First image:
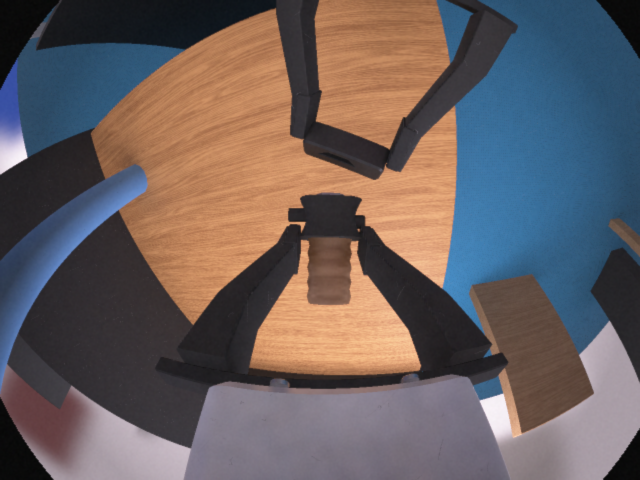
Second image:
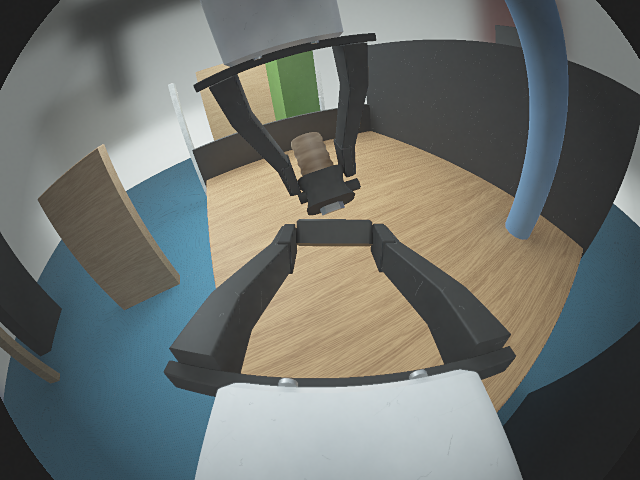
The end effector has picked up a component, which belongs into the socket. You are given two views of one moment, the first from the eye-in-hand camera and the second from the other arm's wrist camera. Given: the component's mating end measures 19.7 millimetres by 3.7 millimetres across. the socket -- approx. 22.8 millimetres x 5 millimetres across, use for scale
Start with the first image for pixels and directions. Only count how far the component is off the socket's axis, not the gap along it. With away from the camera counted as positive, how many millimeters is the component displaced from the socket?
25.5 mm
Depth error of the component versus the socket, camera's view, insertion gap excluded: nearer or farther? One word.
farther
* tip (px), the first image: [330, 193]
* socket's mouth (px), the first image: [337, 158]
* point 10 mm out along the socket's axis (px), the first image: [331, 172]
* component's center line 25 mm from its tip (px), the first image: [330, 229]
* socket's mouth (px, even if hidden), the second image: [338, 221]
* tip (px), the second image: [333, 211]
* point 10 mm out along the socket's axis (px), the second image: [338, 206]
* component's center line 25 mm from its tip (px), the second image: [323, 183]
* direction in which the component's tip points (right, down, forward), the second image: [0.34, 0.93, -0.11]
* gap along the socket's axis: 13.8 mm
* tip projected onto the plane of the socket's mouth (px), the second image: [333, 228]
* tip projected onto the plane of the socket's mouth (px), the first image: [337, 176]
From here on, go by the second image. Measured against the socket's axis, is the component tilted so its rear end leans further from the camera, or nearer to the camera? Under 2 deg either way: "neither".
neither
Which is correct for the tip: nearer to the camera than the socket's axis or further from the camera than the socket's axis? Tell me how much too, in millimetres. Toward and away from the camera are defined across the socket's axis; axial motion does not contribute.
further, 25.8 mm
